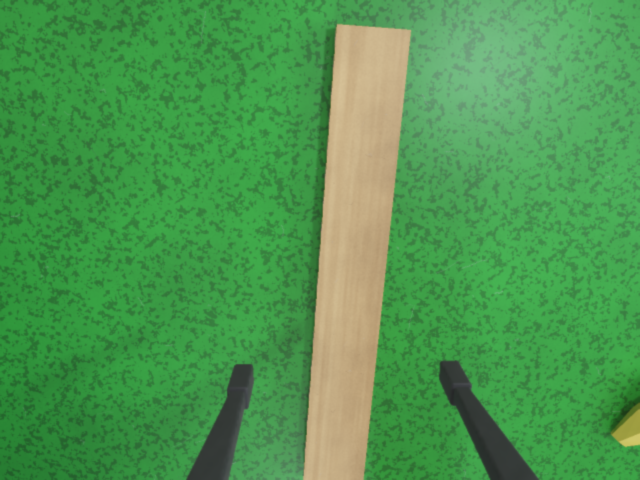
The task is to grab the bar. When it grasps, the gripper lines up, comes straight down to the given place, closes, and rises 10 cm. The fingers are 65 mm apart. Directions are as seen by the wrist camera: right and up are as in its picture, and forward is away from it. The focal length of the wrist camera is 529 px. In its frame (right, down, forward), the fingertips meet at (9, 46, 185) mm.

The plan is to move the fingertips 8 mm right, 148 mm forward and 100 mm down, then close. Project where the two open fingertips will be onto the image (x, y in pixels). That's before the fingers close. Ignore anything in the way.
(296, 473) and (399, 471)

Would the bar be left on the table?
No
